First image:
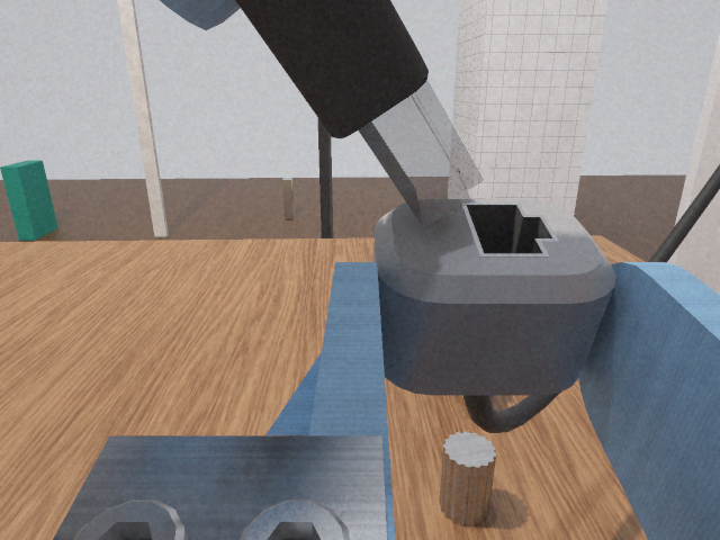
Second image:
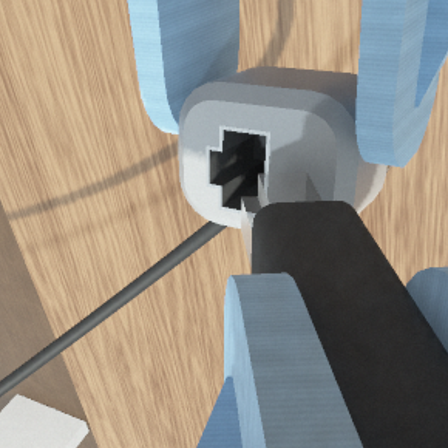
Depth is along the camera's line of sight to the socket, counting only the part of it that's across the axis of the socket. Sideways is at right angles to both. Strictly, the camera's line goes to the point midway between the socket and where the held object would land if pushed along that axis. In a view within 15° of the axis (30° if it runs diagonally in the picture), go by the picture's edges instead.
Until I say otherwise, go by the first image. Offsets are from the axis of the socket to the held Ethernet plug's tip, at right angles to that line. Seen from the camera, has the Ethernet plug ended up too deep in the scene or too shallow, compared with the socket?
Too deep
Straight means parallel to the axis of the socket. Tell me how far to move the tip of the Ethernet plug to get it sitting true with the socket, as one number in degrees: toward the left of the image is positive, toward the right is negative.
33°
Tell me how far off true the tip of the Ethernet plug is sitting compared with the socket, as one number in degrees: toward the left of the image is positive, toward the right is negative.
-33°
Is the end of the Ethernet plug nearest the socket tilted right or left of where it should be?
right
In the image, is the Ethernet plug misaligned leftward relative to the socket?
Yes
